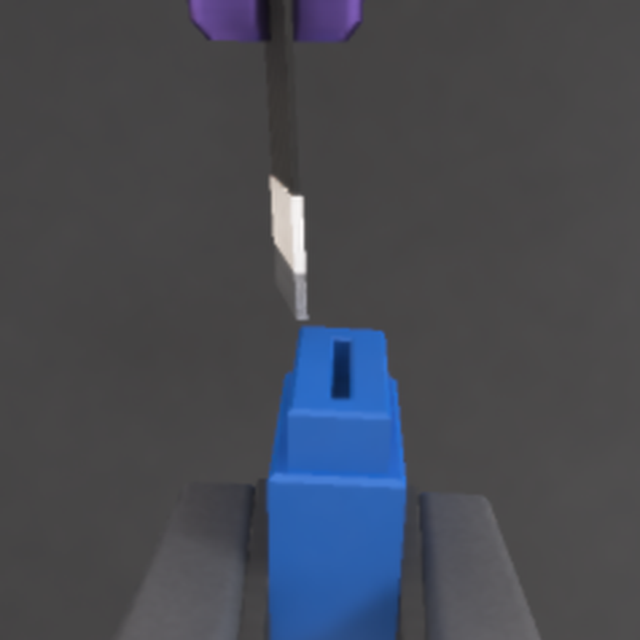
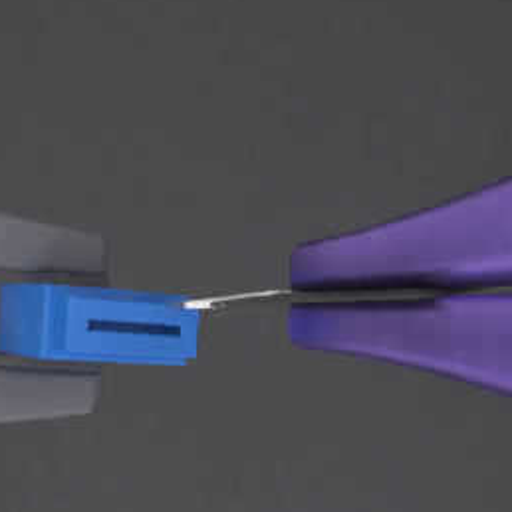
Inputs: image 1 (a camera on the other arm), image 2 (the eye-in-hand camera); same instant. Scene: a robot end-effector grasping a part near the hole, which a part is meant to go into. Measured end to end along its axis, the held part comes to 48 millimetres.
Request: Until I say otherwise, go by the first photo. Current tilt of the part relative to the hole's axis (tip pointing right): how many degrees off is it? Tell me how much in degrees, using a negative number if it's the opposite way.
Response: 3

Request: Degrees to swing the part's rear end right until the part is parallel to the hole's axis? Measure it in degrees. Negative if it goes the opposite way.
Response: 3

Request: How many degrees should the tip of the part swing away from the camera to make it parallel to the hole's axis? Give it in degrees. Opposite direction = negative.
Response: 3

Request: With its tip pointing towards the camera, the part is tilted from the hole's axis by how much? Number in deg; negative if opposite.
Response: 3

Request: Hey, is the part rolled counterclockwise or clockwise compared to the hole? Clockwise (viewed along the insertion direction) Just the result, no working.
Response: Counterclockwise

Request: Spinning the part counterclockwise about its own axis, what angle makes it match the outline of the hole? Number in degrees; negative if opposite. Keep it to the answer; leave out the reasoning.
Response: -10

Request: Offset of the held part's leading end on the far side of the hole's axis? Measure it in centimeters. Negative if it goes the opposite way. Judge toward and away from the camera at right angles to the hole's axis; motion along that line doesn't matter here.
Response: 1.2

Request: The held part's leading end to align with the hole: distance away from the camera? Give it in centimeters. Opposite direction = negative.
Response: -1.2

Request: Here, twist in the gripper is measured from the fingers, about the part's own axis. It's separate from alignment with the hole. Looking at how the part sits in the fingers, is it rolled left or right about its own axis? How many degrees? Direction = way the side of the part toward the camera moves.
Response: 10 degrees right

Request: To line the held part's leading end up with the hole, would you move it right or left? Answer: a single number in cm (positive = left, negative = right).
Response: -0.5

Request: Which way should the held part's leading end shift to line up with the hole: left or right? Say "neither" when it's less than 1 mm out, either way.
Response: Right
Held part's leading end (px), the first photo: [290, 300]
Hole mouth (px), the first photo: [341, 365]
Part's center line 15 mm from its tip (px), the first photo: [281, 121]
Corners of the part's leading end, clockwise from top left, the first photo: [276, 284], [285, 283], [307, 319], [296, 320]
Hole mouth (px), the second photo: [136, 327]
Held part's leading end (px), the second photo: [210, 300]
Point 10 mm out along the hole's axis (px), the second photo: [172, 330]
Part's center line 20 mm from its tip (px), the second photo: [298, 296]
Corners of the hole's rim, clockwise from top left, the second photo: [89, 319], [182, 325], [181, 335], [88, 329]
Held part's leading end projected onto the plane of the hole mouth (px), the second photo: [202, 300]
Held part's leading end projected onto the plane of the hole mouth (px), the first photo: [290, 323]
